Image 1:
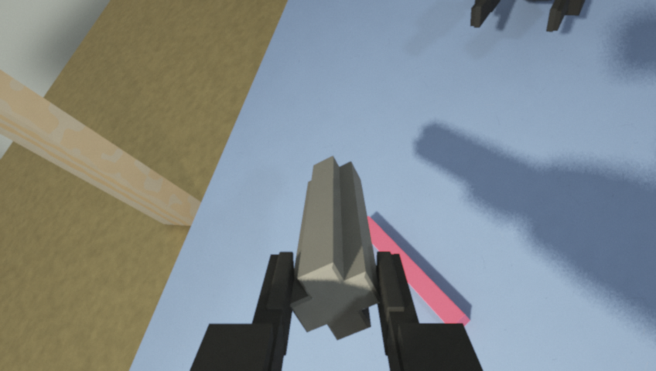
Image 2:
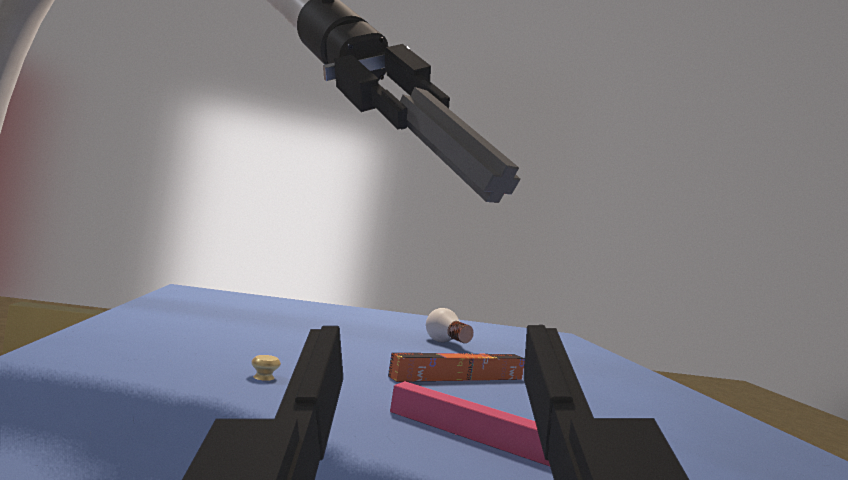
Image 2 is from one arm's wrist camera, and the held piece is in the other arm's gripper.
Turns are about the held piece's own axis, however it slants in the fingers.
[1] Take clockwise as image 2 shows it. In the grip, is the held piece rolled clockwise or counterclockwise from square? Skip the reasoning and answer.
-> Clockwise
